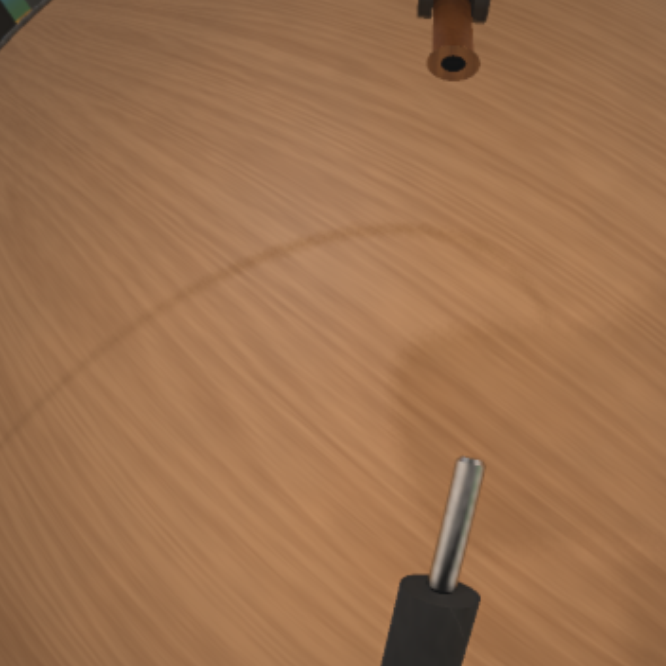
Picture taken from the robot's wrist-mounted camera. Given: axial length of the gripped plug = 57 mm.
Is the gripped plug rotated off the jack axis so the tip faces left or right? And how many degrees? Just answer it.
Right, 11 deg

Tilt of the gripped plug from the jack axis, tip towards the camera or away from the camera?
Towards

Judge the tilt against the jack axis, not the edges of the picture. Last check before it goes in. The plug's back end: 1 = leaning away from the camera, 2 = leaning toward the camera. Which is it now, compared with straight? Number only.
1

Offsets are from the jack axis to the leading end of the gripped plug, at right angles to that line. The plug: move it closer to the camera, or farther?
Farther

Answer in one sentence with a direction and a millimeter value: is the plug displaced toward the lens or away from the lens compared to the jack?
It is displaced 3.6 mm toward the lens.

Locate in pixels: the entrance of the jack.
(453, 63)

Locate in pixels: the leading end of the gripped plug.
(472, 457)

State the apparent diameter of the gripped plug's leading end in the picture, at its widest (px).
22 px

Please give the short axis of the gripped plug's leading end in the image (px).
2 px

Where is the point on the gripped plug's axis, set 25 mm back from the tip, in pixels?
(428, 635)

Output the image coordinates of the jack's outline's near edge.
(453, 55)

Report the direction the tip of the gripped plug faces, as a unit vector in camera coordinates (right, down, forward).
[0.21, -0.98, -0.02]

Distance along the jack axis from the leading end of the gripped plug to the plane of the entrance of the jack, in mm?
69.0 mm

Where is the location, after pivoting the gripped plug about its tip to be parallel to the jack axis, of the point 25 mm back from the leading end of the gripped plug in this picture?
(464, 647)

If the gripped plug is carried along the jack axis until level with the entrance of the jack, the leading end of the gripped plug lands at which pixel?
(467, 49)

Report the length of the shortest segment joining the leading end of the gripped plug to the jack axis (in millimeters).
4.4 mm
